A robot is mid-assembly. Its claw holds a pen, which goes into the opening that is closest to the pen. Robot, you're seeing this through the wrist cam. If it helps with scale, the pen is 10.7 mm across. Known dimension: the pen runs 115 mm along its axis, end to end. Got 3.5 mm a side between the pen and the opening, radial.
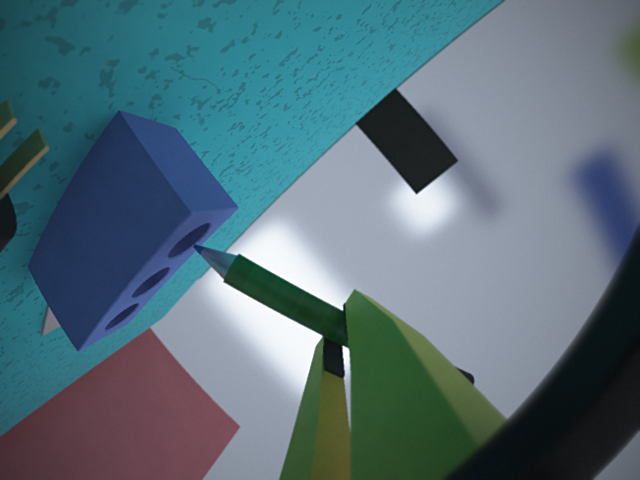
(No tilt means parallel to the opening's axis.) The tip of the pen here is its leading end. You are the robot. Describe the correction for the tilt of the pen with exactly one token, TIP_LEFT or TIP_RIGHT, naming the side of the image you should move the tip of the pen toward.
TIP_RIGHT

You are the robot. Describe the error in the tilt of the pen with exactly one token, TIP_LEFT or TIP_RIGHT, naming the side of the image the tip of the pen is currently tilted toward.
TIP_LEFT

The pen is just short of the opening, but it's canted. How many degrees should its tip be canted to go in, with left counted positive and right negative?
-21°
